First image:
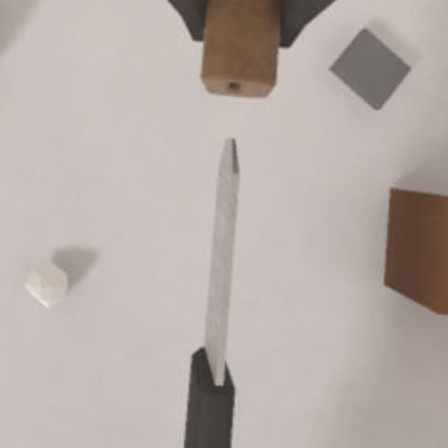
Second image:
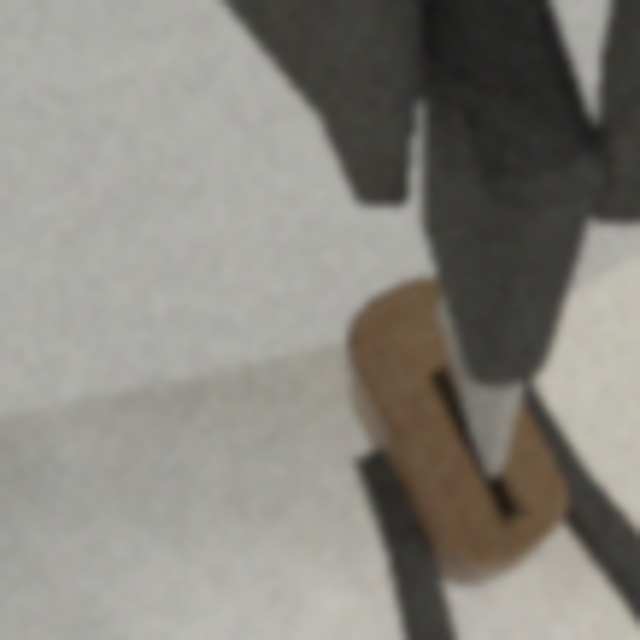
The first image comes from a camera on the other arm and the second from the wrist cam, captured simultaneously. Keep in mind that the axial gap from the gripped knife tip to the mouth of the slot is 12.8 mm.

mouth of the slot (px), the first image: (234, 88)
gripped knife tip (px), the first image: (231, 137)
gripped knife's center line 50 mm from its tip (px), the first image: (215, 336)
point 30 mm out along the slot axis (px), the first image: (225, 206)
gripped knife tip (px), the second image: (467, 405)
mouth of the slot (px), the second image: (473, 441)
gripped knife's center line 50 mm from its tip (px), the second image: (481, 303)
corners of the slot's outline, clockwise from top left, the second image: (427, 372), (445, 363), (520, 511), (502, 520)
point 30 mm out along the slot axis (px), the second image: (487, 405)
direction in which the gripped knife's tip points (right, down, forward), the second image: [0.03, 0.29, 0.96]
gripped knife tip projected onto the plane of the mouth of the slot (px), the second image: (463, 421)
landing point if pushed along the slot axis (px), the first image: (234, 89)
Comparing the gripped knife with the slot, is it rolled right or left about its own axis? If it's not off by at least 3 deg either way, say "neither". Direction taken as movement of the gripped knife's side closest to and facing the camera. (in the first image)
right
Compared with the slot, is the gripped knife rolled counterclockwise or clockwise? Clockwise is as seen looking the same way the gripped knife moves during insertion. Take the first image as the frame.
clockwise
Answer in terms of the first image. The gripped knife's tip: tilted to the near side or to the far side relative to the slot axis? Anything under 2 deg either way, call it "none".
near side
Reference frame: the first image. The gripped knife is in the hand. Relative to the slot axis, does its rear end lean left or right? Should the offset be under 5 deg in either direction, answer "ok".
ok
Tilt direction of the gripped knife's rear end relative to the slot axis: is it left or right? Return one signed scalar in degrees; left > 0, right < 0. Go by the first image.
0.1
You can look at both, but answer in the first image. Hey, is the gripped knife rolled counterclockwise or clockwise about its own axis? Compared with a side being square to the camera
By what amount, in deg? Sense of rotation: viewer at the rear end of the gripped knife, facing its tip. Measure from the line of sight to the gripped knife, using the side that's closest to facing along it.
clockwise, 10.3 deg
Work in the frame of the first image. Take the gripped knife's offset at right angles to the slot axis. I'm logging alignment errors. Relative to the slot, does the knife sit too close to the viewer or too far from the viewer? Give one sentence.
It sits too far from the viewer.
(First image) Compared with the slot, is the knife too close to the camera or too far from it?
Too far
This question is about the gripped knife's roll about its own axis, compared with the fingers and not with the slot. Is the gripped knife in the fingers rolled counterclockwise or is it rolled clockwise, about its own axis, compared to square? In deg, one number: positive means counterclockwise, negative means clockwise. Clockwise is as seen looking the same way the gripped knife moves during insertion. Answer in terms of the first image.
20.9
